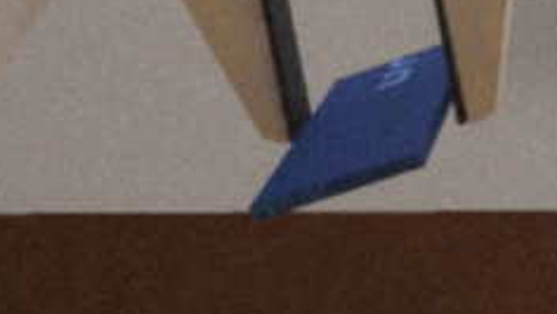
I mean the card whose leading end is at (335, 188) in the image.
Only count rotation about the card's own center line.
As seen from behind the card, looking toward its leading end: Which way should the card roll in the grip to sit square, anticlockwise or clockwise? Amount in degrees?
12 degrees anticlockwise
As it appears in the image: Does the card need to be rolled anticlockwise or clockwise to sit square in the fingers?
clockwise
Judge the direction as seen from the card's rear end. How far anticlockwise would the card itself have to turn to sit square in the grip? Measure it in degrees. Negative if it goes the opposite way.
+12
